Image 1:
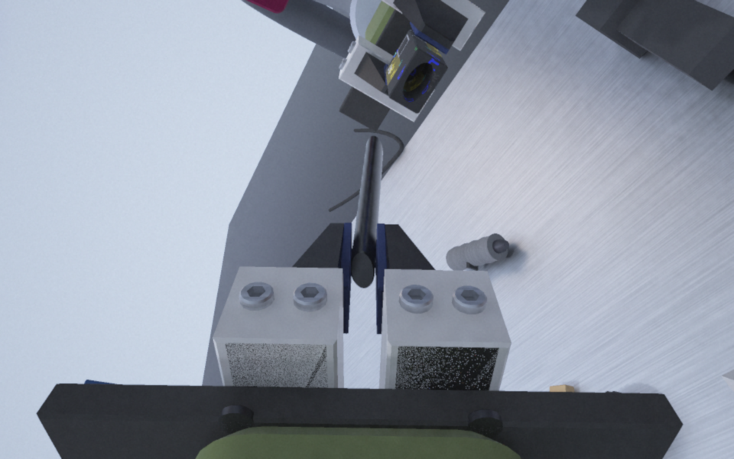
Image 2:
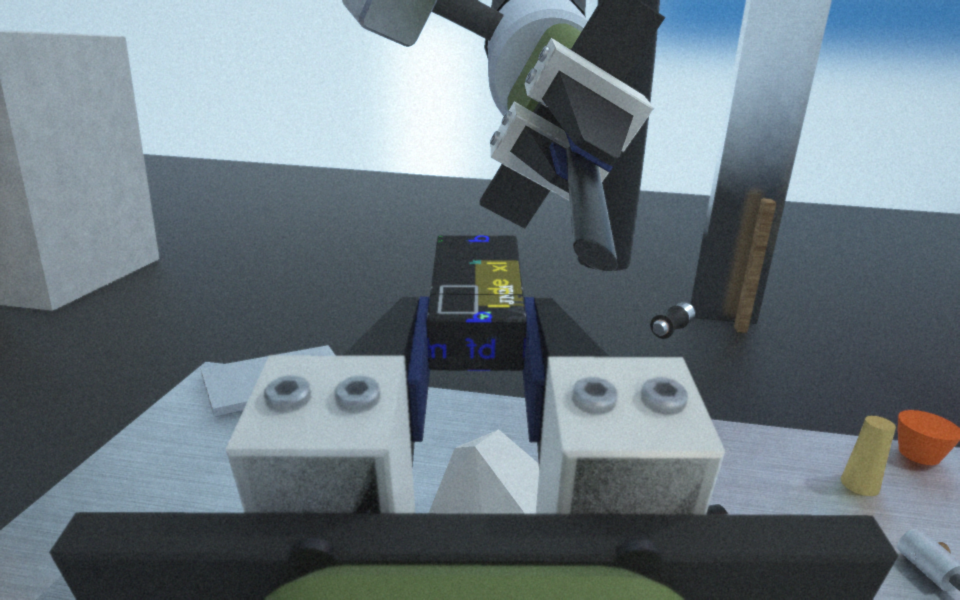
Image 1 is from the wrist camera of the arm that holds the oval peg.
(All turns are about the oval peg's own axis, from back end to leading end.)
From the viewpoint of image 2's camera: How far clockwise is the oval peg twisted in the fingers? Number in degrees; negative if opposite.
4.4
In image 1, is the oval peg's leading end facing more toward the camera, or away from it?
away
